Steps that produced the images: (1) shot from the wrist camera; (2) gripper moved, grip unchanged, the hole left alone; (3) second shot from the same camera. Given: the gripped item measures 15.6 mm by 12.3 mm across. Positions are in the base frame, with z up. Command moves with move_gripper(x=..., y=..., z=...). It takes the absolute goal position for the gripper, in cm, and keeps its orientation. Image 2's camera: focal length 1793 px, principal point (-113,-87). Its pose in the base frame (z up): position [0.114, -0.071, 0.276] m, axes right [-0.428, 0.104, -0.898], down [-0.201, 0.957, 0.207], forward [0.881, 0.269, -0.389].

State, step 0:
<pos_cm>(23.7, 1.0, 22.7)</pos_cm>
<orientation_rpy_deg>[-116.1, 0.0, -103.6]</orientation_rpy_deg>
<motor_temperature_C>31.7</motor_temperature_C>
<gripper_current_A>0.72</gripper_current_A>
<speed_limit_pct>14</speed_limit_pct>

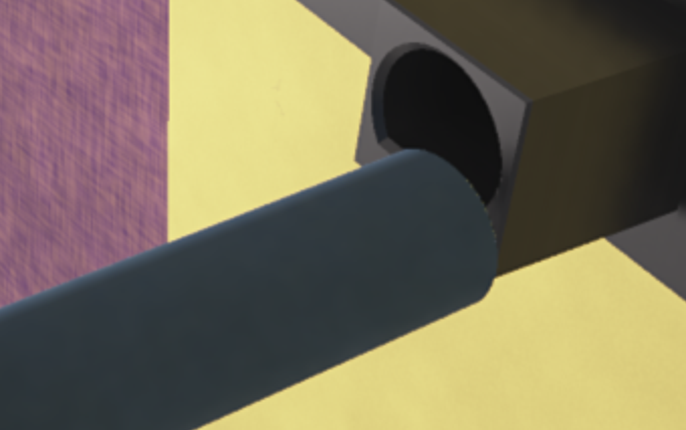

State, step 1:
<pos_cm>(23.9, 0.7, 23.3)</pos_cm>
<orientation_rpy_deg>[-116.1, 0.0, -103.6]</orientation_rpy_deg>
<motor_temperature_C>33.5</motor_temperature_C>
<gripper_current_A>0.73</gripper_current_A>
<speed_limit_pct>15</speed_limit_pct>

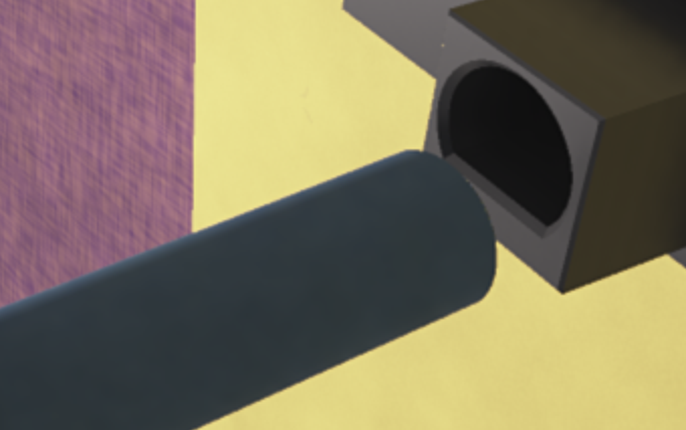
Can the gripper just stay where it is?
move_gripper(x=23.9, y=0.7, z=23.3)
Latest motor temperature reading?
33.5 C
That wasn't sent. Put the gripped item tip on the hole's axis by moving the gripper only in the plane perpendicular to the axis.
move_gripper(x=24.4, y=0.4, z=23.3)
